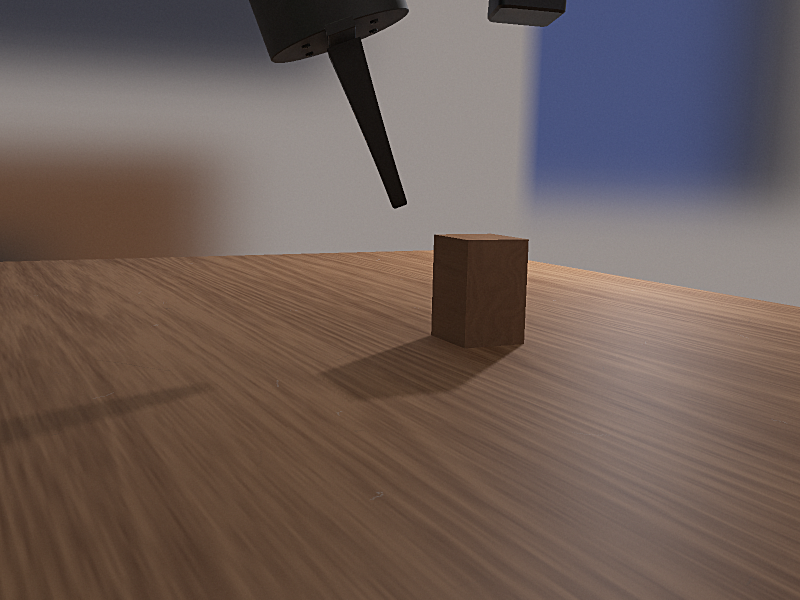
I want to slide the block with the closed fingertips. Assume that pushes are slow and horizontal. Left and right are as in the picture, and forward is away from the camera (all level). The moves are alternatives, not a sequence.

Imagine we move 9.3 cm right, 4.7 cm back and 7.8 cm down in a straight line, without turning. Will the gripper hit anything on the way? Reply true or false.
true

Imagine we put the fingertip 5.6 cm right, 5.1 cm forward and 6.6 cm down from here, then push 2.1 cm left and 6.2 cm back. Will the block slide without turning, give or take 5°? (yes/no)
no

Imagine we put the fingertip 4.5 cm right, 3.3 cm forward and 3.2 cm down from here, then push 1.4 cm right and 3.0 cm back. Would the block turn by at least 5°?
Yes

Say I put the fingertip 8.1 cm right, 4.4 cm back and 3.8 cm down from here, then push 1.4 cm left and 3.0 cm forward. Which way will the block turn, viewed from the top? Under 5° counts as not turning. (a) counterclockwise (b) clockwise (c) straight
a

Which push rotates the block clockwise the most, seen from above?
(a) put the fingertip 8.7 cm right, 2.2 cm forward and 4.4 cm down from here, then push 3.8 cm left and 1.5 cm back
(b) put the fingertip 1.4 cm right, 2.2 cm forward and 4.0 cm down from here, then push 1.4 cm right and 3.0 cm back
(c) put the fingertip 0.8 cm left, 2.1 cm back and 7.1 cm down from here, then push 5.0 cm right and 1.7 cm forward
(c)

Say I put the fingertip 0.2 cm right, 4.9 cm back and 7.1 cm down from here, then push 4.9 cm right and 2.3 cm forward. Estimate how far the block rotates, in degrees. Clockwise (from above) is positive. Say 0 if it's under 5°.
-29
